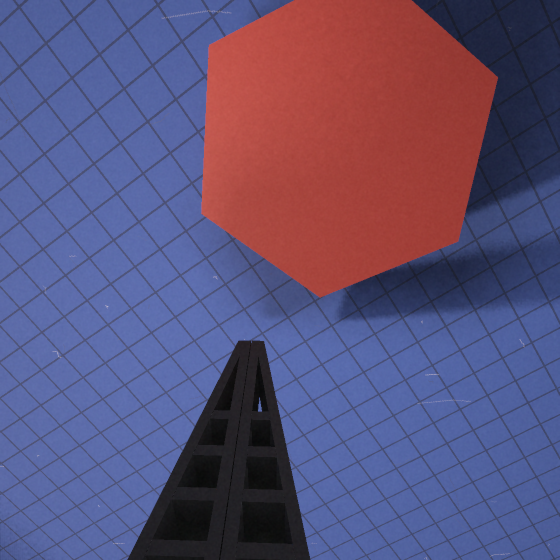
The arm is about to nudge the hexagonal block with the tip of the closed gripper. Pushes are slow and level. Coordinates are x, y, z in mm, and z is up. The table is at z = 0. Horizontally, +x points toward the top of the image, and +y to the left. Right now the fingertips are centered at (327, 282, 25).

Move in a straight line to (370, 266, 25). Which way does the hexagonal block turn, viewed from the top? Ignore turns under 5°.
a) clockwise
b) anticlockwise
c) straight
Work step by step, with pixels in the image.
The push goes from (252, 360) to (312, 212).
In the image, it goes mostly up.
The center of mass is at (334, 150).
The push's line passes through the center of mass.
Pushing up, through the center of mass, slides it with almost no turn.
Answer: c

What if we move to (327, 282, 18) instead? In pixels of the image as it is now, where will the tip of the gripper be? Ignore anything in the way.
(254, 350)

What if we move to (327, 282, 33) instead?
(249, 375)

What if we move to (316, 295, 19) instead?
(213, 380)

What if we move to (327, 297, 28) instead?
(199, 365)

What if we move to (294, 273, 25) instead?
(285, 451)
